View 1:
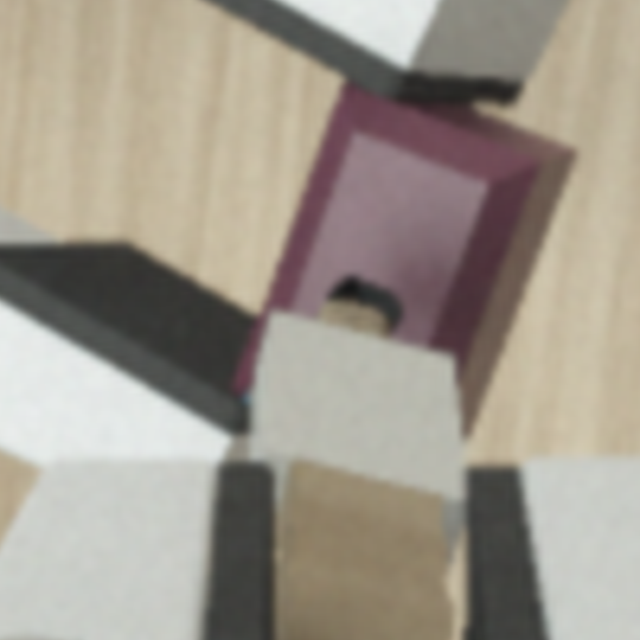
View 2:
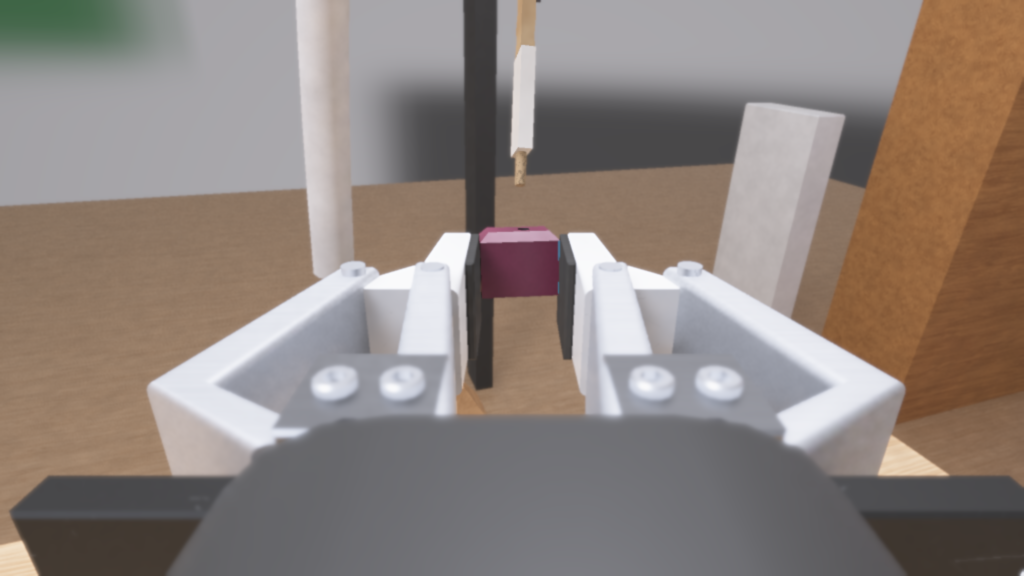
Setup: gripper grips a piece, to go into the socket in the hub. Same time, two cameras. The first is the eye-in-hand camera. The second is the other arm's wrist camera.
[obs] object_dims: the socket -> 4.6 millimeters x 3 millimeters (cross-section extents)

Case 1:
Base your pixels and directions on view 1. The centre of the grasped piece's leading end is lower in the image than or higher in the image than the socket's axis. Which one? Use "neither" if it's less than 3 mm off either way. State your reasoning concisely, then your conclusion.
Tip at [352, 325], socket at [364, 307]
Gap along the axis ≈ 10.7 mm
Pushed straight in, it lands at [392, 307]
Its miss has a component of 0.2 px toward the bottom of the picture
Scale that way ≈ 17.46 px/mm
Offset = 0.2 / 17.46 = 0.0 mm
Answer: neither

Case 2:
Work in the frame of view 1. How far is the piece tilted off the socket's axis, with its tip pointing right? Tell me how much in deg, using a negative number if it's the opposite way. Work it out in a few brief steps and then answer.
Tip at [352, 325]
30 mm back along its center line: [357, 492]
If it were straight, that would be at [212, 385]
The difference has a component of 138.4 px right
At about 20.73 px/mm, that's 138.4 / 20.73 = 6.7 mm
Its tail end leans asin(6.7 / 30) = 13° that way, so its tip points left
Answer: -13

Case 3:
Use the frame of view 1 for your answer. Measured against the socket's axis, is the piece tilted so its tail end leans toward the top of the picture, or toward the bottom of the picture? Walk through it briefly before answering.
Tip at [352, 325]
30 mm back along its center line: [357, 492]
If it were straight, that would be at [212, 385]
The difference has a component of 105.6 px toward the bottom of the picture
At about 21.31 px/mm, that's 105.6 / 21.31 = 5.0 mm
Its tail end leans asin(5.0 / 30) = 10° that way, so its tip points toward the top of the picture
Answer: down
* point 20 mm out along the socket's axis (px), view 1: [283, 341]
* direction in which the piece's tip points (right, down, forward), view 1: [0.00, -0.41, 0.91]
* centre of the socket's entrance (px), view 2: [523, 229]
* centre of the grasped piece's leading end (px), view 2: [520, 185]
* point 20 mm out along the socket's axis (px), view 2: [522, 146]
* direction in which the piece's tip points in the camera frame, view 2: [-0.04, 1.00, -0.03]
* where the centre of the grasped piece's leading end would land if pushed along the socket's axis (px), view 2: [520, 228]

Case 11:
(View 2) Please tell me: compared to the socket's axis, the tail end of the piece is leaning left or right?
right

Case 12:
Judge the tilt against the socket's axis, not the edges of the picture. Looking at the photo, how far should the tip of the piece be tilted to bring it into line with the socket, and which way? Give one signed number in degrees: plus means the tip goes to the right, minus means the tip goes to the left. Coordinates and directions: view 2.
3°

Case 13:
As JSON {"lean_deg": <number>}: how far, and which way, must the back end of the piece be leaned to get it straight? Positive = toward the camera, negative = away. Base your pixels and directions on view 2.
{"lean_deg": 16}

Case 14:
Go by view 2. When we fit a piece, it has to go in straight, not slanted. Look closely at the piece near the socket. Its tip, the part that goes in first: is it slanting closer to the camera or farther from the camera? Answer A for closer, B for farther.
A

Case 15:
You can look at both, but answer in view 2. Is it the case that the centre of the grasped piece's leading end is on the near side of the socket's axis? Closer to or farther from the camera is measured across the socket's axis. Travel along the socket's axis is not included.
no

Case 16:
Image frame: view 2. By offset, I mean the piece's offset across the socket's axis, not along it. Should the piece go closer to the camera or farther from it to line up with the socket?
Closer
